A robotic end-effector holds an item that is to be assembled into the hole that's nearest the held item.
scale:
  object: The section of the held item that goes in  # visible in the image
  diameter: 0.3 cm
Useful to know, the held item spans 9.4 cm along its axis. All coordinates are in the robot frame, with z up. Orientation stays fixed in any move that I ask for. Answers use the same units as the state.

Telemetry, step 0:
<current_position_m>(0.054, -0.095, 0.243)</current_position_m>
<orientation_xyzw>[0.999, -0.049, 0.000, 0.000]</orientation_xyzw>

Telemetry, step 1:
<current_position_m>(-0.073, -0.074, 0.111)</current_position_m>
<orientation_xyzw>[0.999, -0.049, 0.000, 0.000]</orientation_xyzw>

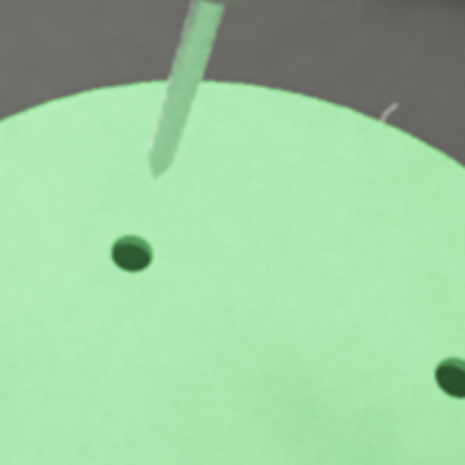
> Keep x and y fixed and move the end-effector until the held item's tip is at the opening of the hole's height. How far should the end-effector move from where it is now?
(0.000, 0.000, -0.021)

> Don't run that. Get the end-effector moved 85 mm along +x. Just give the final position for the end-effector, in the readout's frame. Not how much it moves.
(0.012, -0.074, 0.111)
